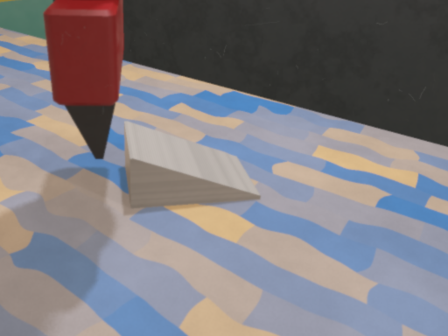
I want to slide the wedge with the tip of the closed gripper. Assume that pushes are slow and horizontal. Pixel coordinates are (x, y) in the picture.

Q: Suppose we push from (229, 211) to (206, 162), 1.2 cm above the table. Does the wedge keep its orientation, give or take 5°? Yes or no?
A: No
